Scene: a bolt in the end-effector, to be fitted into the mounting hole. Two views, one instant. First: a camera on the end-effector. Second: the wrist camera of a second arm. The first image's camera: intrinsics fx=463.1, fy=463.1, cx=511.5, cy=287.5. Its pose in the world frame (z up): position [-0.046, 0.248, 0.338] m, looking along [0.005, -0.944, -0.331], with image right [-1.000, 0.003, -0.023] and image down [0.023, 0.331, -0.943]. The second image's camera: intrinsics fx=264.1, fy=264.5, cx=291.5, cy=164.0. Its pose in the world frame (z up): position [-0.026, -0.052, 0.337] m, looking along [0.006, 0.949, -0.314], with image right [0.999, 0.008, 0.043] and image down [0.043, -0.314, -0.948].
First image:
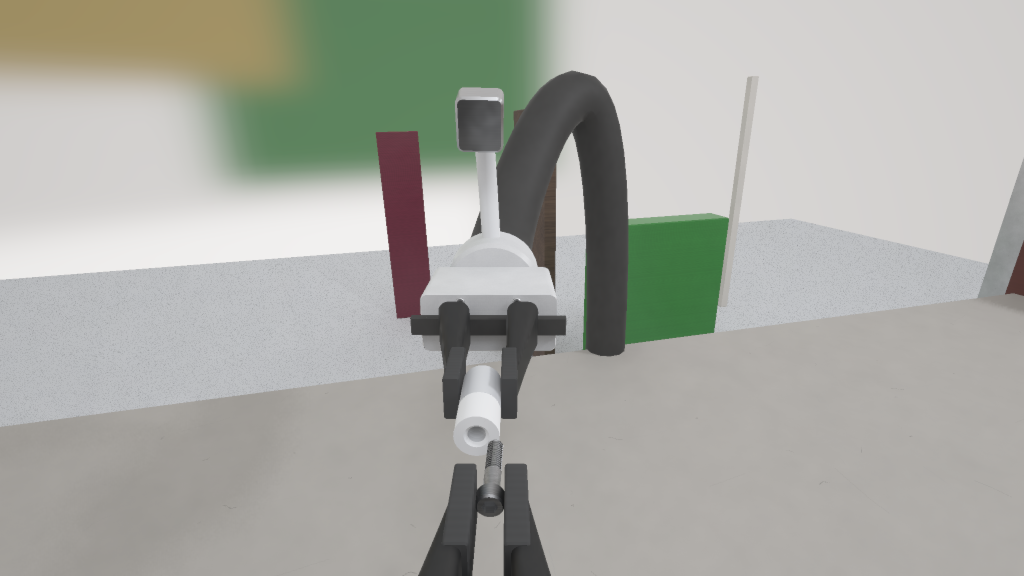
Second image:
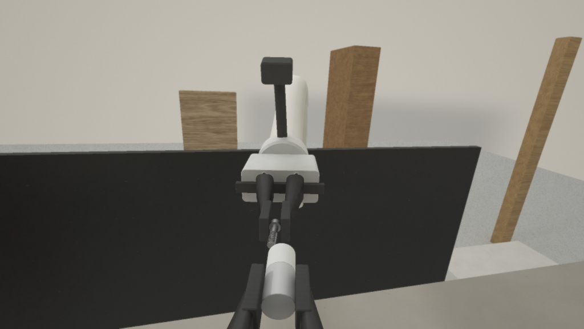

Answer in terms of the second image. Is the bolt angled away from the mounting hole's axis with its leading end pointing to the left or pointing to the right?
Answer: Left
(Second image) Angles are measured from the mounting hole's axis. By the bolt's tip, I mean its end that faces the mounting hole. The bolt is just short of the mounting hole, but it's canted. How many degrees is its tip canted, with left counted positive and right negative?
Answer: +2°
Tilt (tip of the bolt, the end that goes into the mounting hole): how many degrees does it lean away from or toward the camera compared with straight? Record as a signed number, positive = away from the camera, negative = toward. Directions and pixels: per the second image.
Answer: -2°
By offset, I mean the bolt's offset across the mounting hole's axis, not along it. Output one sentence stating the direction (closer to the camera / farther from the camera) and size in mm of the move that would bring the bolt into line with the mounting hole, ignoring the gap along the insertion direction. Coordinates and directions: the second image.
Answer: Move it 0.8 mm farther from the camera.
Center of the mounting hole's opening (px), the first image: [476, 436]
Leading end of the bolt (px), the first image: [495, 445]
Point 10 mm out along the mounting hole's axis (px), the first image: [474, 453]
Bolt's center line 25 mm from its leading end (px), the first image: [490, 497]
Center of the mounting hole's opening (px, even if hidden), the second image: [281, 254]
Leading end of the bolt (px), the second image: [271, 245]
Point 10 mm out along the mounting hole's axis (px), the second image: [282, 245]
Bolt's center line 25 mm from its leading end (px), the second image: [274, 226]
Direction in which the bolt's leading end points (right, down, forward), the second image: [-0.04, 0.30, -0.95]
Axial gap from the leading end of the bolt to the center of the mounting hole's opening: 7.6 mm
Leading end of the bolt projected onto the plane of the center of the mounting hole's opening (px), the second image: [270, 252]
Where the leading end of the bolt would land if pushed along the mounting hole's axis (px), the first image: [496, 433]
